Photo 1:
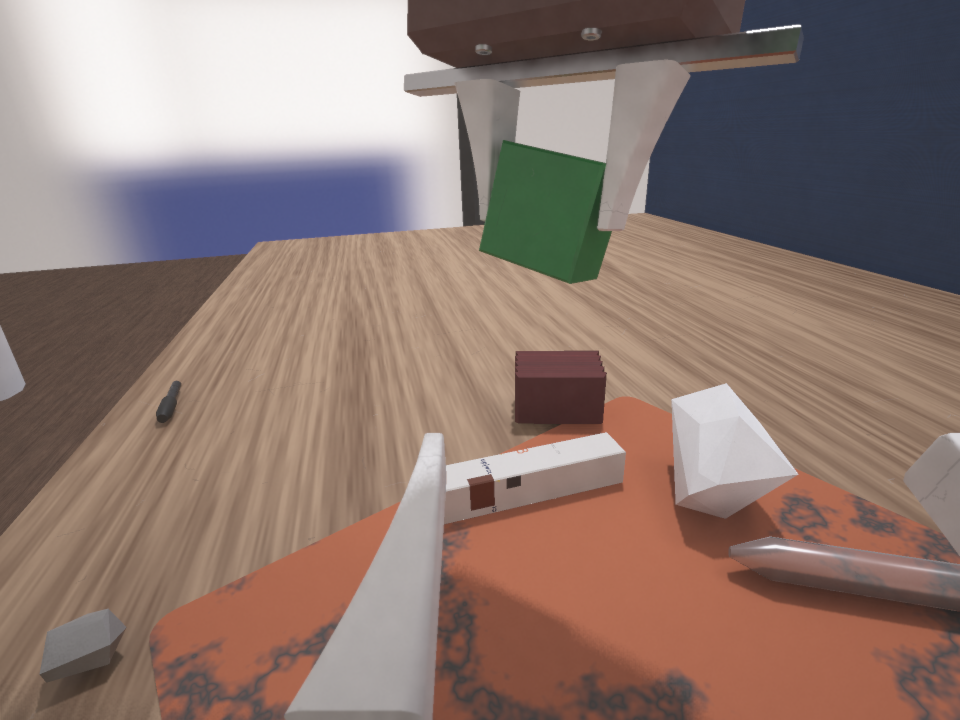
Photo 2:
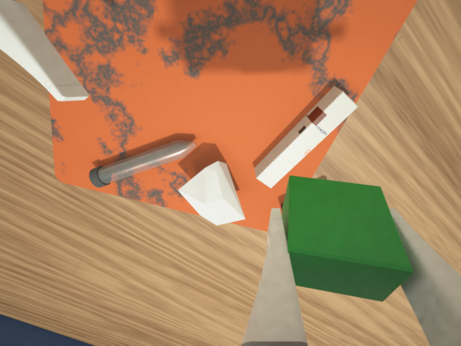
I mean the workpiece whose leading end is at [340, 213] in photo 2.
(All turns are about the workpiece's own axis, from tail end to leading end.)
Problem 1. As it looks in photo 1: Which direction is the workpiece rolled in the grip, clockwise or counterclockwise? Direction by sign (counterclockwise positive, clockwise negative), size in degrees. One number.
-11

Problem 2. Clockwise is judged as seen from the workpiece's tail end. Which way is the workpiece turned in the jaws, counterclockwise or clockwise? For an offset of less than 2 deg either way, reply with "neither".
Counterclockwise
